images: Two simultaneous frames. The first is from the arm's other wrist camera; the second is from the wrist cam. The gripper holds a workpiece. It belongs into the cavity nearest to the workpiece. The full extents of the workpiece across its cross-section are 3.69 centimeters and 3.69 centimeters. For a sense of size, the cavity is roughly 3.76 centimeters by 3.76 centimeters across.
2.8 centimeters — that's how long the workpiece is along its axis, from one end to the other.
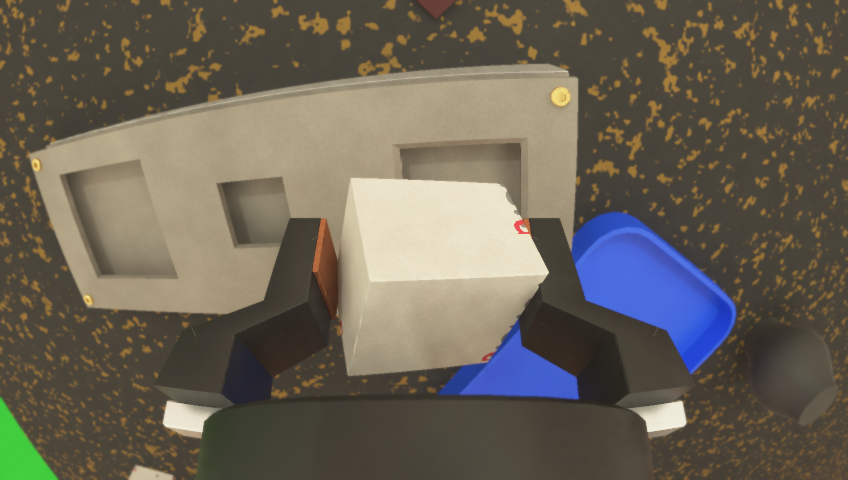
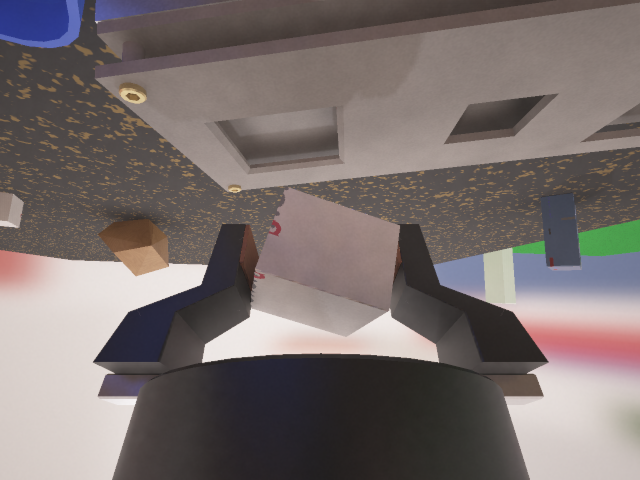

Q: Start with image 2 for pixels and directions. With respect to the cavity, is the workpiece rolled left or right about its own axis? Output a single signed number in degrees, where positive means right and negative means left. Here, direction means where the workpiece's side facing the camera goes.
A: +17
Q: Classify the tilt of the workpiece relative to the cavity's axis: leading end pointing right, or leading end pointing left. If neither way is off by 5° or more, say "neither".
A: Right
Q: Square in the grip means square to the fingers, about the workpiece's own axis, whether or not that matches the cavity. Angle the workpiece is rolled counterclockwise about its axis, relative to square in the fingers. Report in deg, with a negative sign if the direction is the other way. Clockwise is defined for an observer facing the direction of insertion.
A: -14
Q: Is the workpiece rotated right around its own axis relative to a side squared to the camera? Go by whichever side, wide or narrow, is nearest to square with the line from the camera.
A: Yes
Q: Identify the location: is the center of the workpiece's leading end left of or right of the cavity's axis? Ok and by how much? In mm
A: Right, 12.6 mm
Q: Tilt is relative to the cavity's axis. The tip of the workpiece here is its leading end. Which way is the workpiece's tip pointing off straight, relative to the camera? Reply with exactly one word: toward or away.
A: away
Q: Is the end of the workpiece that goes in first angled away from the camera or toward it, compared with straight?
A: away
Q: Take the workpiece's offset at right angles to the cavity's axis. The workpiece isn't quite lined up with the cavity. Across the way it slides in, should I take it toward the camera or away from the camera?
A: toward
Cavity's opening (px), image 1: (463, 203)
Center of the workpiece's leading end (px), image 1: (413, 236)
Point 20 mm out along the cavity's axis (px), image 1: (462, 231)
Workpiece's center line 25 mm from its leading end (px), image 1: (437, 318)
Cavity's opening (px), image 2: (286, 146)
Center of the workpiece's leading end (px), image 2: (328, 233)
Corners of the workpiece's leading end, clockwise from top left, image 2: (286, 185), (400, 224), (359, 269), (272, 240)
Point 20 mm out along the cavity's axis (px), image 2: (289, 200)
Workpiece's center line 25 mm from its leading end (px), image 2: (311, 299)
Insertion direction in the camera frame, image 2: [-0.08, -0.98, 0.17]
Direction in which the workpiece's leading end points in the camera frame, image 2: [0.23, -0.84, 0.50]
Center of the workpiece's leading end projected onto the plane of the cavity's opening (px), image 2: (321, 149)
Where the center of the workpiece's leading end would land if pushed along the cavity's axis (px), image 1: (423, 190)
